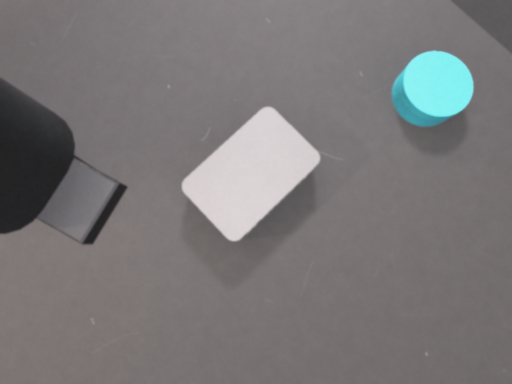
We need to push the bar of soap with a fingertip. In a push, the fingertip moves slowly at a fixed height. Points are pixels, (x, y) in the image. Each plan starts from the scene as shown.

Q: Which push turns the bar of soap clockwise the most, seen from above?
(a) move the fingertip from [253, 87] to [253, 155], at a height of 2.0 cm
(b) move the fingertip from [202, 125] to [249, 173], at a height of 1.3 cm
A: (a)

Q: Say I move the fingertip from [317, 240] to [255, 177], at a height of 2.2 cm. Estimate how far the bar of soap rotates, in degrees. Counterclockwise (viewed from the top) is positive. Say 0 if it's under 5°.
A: 0

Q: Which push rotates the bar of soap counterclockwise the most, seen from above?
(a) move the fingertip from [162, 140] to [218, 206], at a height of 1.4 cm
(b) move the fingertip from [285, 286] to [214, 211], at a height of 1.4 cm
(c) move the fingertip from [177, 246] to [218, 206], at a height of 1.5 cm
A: (a)

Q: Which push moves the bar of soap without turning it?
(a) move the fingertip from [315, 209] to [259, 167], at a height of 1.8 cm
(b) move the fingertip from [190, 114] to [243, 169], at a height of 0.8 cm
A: (b)

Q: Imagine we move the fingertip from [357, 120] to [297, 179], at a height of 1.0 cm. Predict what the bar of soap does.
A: It slides, and turns clockwise by about 10° (seen from above).

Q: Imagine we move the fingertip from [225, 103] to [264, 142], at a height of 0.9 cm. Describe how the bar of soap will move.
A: It slides, and turns clockwise by about 25° (seen from above).

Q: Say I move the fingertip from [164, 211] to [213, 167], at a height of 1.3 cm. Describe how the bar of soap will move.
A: It slides, and turns clockwise by about 15° (seen from above).
